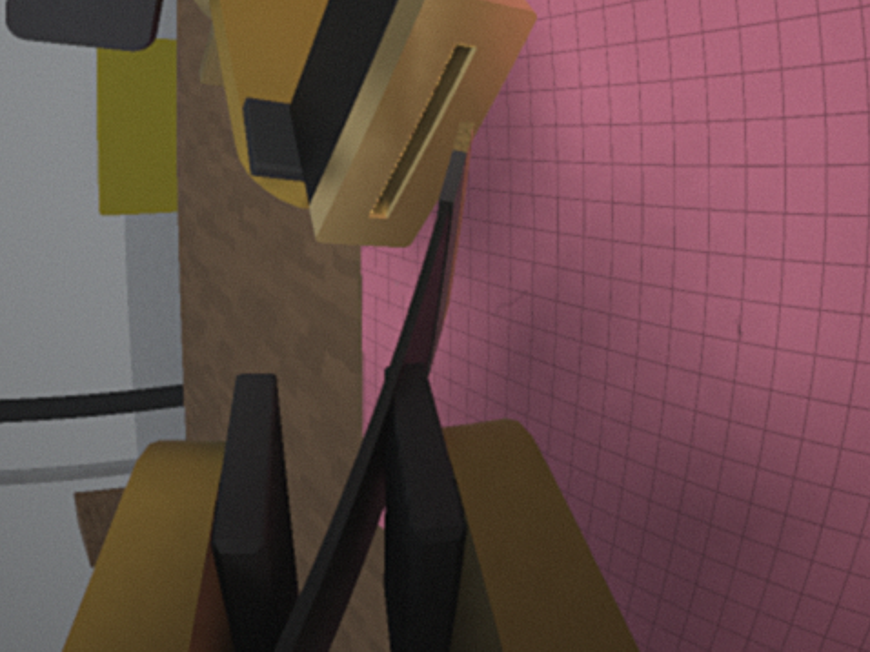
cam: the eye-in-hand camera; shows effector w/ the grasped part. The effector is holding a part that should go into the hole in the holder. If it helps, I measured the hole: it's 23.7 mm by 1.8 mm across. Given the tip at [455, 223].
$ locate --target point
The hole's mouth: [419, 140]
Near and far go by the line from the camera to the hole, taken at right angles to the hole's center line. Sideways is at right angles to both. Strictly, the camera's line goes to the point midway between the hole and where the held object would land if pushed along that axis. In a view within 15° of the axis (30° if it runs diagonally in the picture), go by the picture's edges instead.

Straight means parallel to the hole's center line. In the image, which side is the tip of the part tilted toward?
Right
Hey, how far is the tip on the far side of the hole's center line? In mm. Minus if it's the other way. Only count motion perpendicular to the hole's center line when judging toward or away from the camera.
-0.1
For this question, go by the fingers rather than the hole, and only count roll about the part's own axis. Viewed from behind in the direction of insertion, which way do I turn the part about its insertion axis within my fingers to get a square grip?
Anticlockwise
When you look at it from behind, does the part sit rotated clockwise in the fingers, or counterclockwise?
clockwise
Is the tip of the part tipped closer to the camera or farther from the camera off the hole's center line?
farther
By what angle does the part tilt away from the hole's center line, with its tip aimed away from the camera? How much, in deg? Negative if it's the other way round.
+16
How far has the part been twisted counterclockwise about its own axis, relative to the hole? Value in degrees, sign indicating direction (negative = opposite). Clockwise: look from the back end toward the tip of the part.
+20
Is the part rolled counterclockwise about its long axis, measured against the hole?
yes
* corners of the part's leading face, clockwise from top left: [460, 121], [474, 123], [449, 303], [438, 301]
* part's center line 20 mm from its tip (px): [402, 402]
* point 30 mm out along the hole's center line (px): [517, 392]
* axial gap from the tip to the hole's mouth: 12.0 mm
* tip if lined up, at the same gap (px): [453, 225]
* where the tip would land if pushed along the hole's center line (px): [420, 138]
